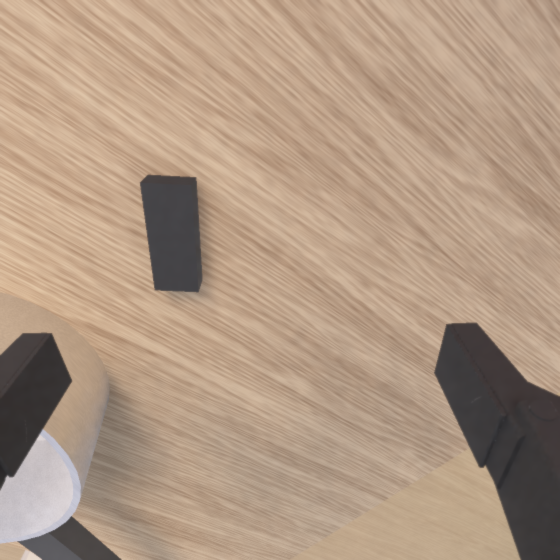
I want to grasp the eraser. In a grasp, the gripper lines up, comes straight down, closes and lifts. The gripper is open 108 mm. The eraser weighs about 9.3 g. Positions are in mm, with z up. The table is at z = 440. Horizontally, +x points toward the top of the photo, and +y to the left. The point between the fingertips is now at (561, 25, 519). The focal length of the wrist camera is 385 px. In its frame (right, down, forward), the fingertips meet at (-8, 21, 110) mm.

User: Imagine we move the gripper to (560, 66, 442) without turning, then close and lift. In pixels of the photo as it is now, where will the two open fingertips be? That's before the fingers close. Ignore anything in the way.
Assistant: (52, 245) and (287, 239)

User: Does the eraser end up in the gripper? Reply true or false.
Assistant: true

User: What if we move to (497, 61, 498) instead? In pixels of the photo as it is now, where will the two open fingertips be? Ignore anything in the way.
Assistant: (45, 438) and (302, 432)

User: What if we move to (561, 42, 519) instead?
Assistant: (3, 357) and (379, 349)

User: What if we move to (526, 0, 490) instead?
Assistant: (184, 373) and (455, 367)
